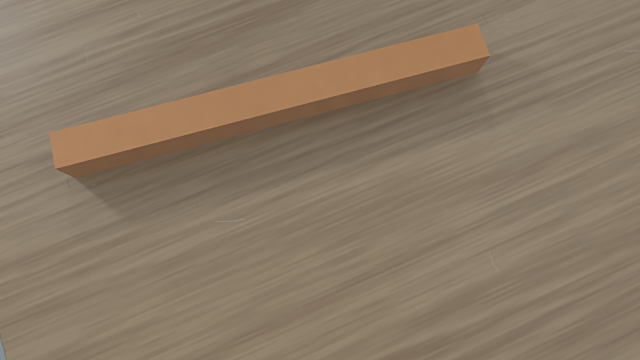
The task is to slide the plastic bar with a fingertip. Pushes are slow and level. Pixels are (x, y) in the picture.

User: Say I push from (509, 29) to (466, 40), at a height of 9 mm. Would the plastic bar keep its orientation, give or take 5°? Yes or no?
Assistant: Yes
